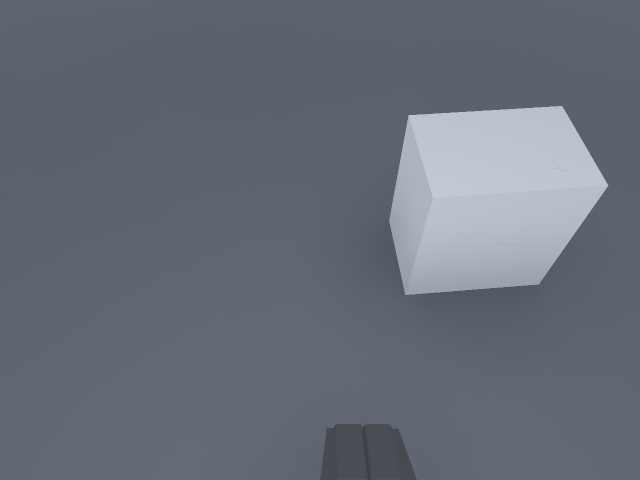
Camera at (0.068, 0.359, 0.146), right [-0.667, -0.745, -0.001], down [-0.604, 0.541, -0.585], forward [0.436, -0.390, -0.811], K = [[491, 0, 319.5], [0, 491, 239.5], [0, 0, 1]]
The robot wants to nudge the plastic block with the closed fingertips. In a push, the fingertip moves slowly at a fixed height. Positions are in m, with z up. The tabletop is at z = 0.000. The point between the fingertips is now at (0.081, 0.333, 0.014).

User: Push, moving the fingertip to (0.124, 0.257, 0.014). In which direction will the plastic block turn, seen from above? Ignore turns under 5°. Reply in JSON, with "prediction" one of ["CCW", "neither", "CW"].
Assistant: {"prediction": "CW"}
